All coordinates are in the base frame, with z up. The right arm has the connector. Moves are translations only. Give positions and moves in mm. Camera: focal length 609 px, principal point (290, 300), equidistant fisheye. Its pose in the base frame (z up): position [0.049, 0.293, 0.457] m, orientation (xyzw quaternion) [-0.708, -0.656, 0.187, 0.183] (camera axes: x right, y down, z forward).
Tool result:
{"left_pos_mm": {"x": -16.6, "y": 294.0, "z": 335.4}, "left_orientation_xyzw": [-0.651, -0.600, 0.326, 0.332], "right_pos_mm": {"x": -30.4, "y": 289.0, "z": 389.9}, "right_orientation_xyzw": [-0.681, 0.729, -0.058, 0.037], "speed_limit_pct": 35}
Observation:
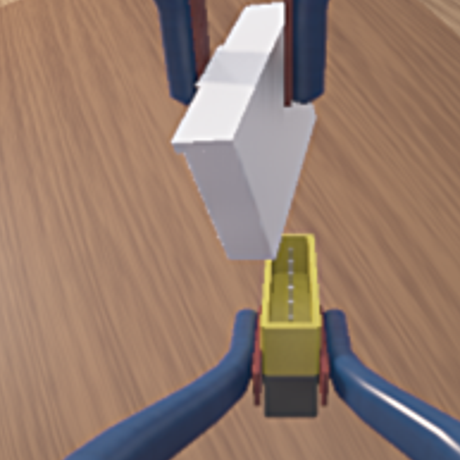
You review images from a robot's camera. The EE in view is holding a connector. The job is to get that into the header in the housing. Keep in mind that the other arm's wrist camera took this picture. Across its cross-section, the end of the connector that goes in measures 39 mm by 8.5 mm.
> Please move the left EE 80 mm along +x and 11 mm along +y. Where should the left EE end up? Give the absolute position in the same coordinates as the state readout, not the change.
{"x": 63.4, "y": 305.0, "z": 335.4}

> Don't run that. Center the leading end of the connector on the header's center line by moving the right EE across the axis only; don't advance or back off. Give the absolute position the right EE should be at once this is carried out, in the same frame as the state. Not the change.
{"x": -39.4, "y": 292.2, "z": 384.8}
